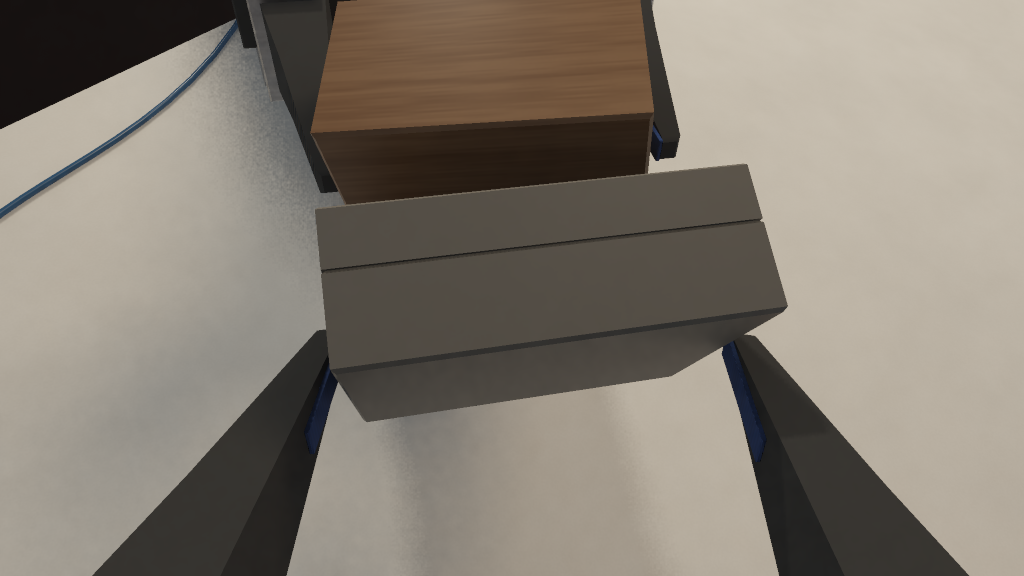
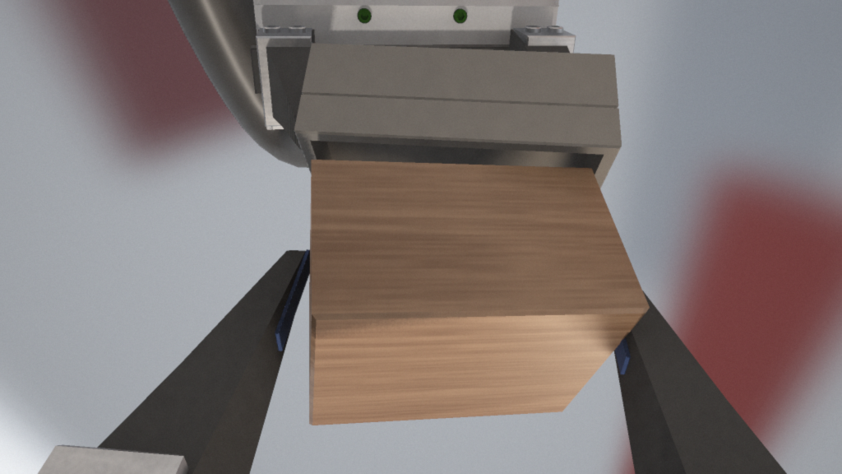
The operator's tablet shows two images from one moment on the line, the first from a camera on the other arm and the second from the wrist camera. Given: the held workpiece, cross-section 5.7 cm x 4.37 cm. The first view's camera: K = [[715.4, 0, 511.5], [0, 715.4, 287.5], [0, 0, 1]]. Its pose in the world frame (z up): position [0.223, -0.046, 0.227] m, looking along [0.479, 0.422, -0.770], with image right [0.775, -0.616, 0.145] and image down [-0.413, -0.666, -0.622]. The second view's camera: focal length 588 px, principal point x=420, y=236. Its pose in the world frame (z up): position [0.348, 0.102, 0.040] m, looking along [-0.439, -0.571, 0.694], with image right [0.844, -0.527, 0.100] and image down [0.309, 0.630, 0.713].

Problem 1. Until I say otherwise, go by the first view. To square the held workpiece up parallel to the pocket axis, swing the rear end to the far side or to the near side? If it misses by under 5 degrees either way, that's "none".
near side
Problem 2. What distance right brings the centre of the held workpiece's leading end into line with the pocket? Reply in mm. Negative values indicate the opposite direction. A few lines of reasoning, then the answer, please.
Leading end at x=494, y=207, pocket at x=519, y=246
Gap along the axis ≈ 9.8 mm
Pushed straight in, it lands at x=502, y=255
Its miss has a component of 18.6 px left
Scale that way ≈ 5.44 px/mm
Offset = 18.6 / 5.44 = 3.4 mm
Answer: 3.4
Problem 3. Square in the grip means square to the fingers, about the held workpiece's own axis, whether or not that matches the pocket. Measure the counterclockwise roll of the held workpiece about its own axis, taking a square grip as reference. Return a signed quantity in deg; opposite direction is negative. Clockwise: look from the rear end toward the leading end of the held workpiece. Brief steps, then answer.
Across its leading end, its midline runs from x=351, y=214 to x=642, y=199
Square in the fingers, that would run from x=346, y=199 to x=638, y=214
So it's rolled about 10° clockwise
Answer: -10
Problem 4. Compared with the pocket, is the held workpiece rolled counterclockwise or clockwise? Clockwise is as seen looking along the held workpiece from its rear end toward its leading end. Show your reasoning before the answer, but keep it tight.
Across its leading end, its midline runs from x=351, y=214 to x=642, y=199
Matched to the pocket, that would run from x=345, y=197 to x=637, y=216
So it's rolled about 11° clockwise
Answer: clockwise
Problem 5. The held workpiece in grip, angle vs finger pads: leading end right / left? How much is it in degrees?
11 degrees left
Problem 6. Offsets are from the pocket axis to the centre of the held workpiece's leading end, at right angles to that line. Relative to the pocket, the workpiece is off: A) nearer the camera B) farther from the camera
B
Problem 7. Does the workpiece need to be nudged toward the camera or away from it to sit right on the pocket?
Toward it
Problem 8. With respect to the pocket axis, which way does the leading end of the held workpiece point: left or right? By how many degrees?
9 degrees left
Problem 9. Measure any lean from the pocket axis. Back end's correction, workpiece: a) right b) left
b
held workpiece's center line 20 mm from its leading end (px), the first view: x=496, y=128
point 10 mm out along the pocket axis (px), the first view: x=510, y=196
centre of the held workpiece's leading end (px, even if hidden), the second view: x=438, y=231
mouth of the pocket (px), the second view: x=452, y=201
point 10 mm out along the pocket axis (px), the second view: x=450, y=239
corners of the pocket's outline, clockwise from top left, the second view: x=309, y=140, x=604, y=154, x=560, y=248, x=343, y=235
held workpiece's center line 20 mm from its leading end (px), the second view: x=451, y=306
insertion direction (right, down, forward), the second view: [0.08, -0.90, 0.42]
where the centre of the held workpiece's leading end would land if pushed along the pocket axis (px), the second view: x=440, y=193
